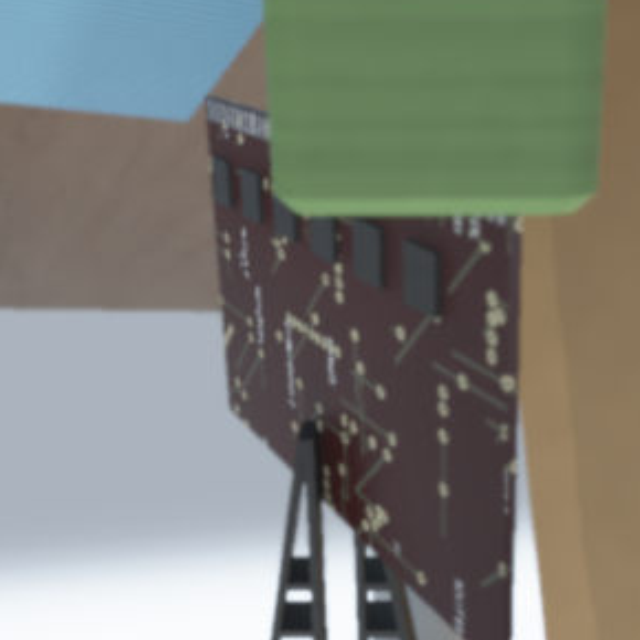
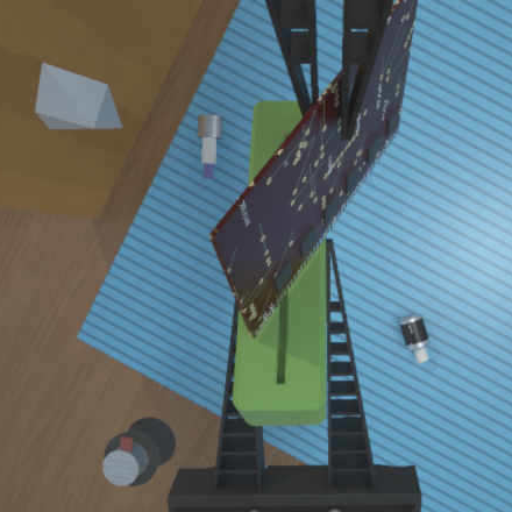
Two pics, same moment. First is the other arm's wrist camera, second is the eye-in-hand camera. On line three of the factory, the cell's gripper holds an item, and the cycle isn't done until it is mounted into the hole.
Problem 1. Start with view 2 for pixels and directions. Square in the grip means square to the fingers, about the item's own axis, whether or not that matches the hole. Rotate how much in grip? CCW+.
+31.1°
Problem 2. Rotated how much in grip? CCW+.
-31.1°
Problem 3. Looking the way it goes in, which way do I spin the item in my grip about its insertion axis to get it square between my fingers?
Counterclockwise
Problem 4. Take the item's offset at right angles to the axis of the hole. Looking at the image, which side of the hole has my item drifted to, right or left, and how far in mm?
Right, 16 mm
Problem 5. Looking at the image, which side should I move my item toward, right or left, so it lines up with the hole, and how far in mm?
Left, 16 mm
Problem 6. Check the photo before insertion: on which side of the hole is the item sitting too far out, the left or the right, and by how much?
The right, 16 mm
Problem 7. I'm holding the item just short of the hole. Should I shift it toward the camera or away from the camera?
I should shift it toward the camera.
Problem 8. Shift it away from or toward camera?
Toward
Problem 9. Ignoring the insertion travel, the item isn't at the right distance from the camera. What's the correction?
Bring it closer to the camera.
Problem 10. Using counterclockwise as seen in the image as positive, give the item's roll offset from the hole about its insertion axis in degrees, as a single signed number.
-31.1
